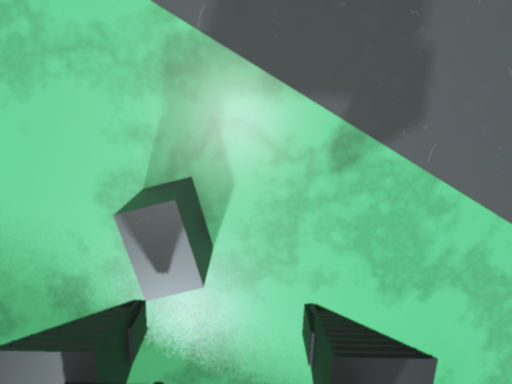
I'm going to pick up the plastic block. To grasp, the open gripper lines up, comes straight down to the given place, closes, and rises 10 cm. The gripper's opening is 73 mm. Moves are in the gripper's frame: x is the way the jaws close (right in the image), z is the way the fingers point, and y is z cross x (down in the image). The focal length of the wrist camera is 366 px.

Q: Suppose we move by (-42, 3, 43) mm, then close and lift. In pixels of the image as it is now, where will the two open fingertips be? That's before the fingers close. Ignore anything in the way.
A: (95, 274) and (221, 277)

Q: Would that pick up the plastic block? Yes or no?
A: Yes

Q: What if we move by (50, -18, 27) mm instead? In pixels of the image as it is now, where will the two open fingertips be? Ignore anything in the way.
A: (255, 257) and (393, 260)

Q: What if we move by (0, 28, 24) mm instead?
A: (161, 334) and (293, 337)

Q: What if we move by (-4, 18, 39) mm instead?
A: (159, 302) and (284, 304)

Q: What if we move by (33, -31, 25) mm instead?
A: (222, 234) and (364, 238)
